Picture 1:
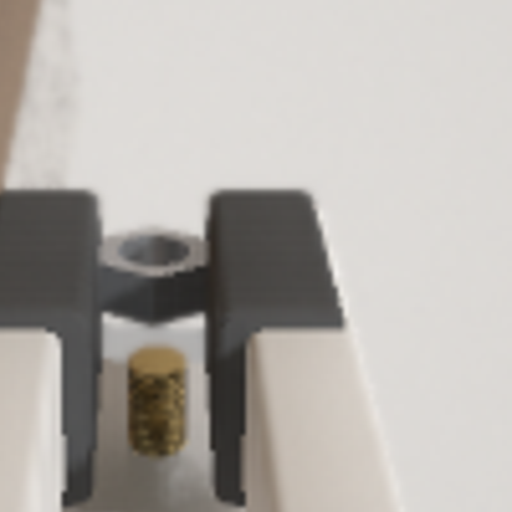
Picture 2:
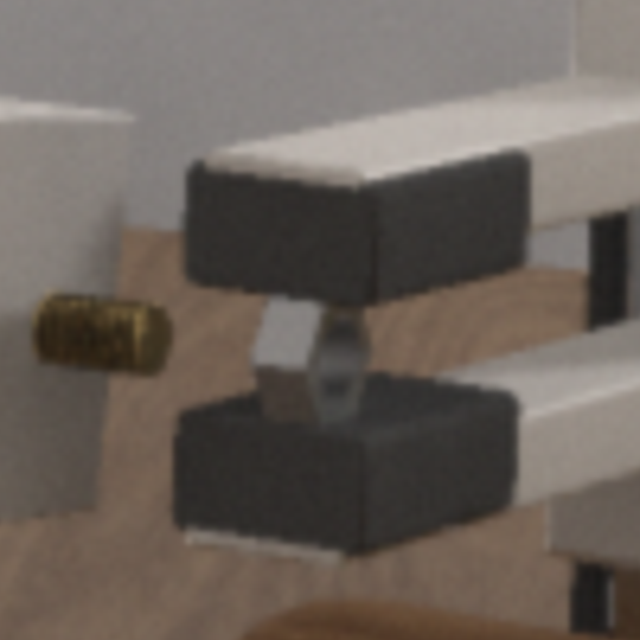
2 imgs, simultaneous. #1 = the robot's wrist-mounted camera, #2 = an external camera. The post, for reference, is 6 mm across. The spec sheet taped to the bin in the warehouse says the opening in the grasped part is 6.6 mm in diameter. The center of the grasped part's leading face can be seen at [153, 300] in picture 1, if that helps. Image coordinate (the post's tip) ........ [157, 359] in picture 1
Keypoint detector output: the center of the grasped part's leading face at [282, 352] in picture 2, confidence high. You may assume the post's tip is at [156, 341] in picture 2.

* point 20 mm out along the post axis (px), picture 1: [156, 172]
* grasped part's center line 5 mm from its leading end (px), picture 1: [153, 251]
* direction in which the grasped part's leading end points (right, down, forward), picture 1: [-0.01, 0.92, 0.39]
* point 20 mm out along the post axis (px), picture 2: [388, 373]
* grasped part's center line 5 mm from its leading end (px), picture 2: [338, 359]
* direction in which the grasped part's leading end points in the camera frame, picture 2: [-0.89, -0.10, 0.43]
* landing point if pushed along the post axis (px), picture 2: [180, 338]
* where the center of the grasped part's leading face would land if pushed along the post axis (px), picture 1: [153, 382]

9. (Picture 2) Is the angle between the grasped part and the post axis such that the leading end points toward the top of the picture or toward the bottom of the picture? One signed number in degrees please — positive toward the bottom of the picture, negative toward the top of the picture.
0

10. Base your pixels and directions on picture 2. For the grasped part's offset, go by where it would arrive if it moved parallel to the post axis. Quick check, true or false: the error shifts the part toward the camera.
False

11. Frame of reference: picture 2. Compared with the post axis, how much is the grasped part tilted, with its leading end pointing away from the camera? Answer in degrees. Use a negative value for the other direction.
+3

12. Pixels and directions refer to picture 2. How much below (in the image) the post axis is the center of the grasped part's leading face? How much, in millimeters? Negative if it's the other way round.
-0.5

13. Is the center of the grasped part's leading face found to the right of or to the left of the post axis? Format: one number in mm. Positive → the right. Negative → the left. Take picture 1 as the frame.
-0.3
